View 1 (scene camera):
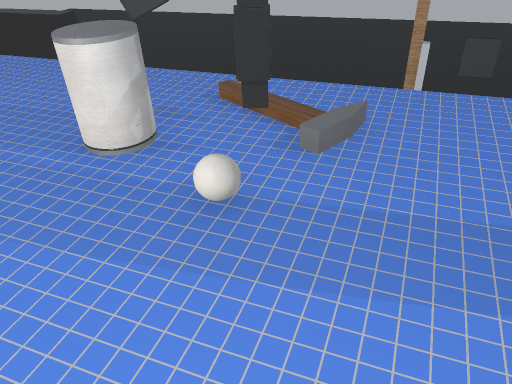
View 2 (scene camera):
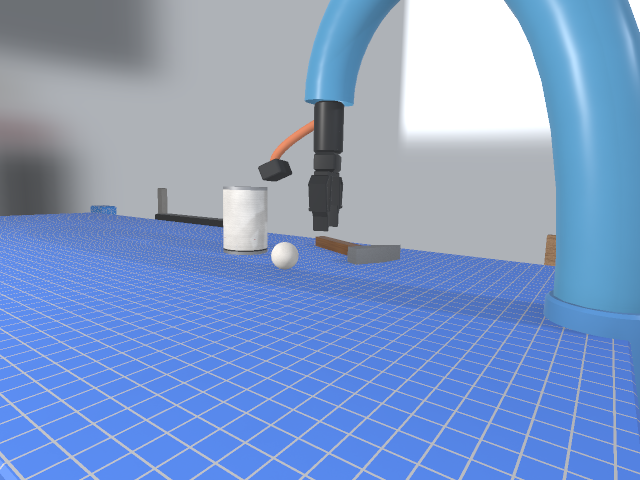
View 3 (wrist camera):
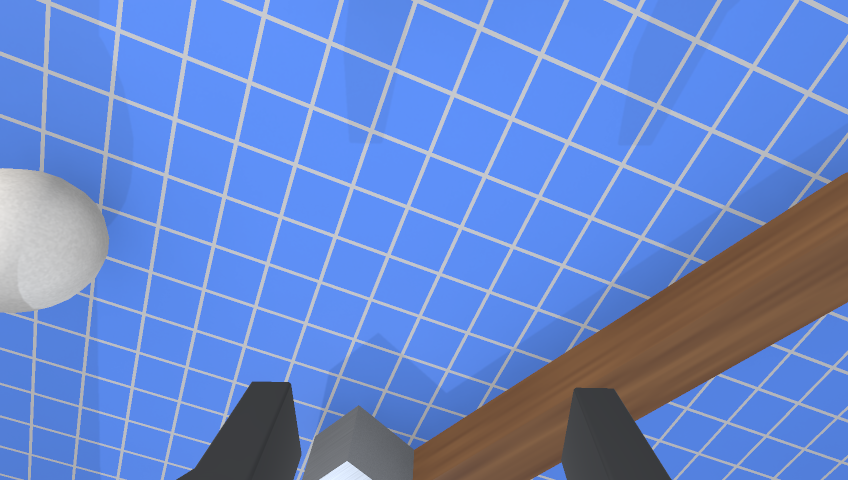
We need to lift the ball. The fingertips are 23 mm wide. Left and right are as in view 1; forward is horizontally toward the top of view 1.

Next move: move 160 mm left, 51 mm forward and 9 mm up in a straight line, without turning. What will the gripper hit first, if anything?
The can
